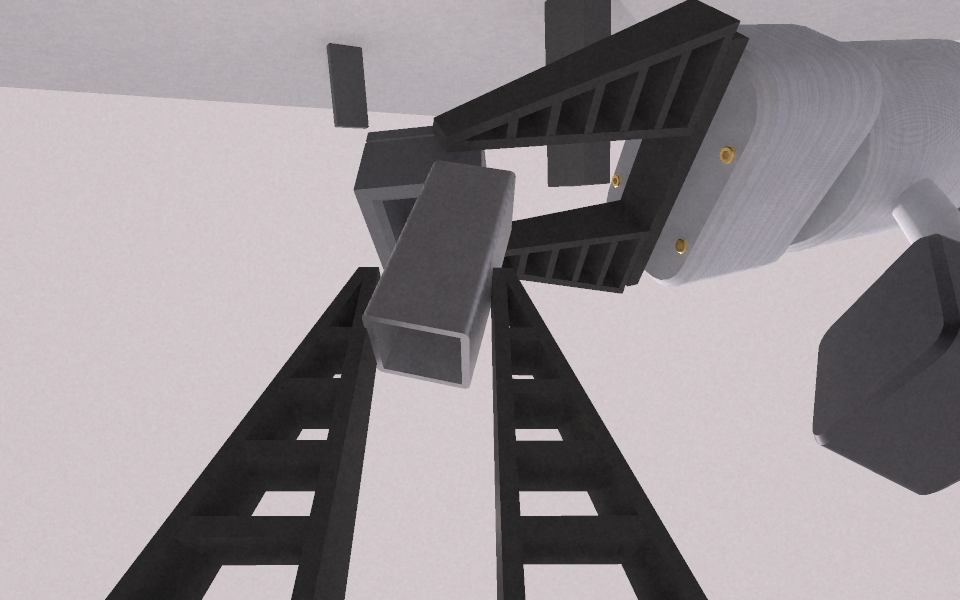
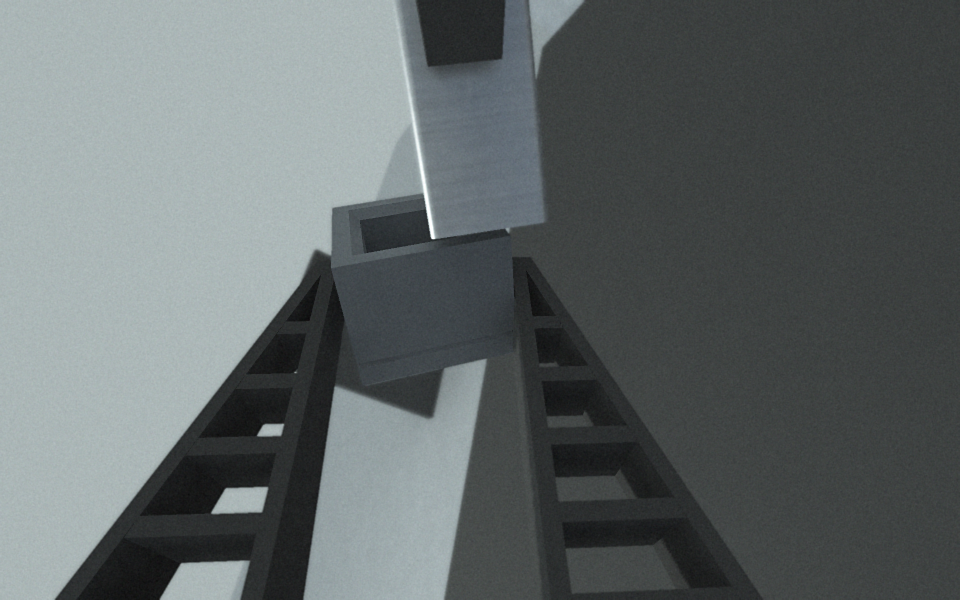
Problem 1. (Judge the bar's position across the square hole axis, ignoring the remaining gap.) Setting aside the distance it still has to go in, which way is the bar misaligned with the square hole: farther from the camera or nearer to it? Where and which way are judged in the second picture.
Nearer
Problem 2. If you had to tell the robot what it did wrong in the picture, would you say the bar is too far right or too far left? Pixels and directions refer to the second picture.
I'd say it's too far right.
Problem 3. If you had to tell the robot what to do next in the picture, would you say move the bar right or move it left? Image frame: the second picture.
I'd say move it left.
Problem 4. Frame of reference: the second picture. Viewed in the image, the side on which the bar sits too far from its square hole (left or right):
Right
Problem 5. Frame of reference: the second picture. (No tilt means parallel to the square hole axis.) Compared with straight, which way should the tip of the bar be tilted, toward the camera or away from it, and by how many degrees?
Away from the camera, 12.8°
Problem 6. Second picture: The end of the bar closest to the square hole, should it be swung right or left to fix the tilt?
It should be swung left.
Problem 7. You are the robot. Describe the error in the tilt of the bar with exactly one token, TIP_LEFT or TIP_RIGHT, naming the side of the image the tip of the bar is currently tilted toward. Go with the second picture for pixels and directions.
TIP_RIGHT
